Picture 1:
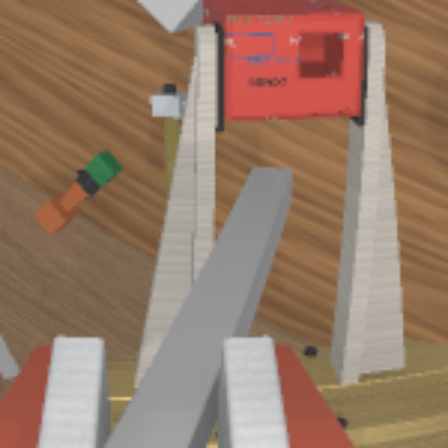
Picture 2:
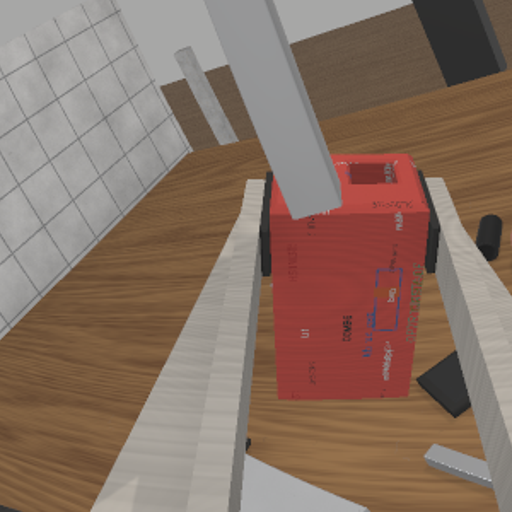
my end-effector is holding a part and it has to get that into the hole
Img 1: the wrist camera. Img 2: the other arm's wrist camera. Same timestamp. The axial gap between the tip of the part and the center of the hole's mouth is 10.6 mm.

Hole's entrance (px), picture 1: [322, 56]
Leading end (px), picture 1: [271, 186]
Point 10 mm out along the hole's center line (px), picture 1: [332, 64]
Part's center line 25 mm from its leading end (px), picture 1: [254, 228]
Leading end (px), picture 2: [316, 199]
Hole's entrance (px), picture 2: [373, 170]
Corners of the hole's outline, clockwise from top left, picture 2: [349, 160], [392, 159], [398, 181], [351, 182]
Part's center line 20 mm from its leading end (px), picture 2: [282, 113]
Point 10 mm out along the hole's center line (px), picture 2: [374, 134]
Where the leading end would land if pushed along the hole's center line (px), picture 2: [316, 242]
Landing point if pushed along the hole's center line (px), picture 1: [264, 171]
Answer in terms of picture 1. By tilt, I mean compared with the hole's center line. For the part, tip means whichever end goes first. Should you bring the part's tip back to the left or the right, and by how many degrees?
The left, 18.6°
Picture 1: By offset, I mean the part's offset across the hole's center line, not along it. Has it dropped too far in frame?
Yes
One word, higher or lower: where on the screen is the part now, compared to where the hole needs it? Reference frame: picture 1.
lower
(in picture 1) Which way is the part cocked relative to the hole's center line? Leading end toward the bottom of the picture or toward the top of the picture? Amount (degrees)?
0.6° up
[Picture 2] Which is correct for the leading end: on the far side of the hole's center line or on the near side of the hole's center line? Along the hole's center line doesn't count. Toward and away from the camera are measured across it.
Near side
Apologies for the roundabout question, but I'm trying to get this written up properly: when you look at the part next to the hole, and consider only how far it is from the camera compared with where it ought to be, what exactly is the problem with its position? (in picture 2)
It's too close to the camera
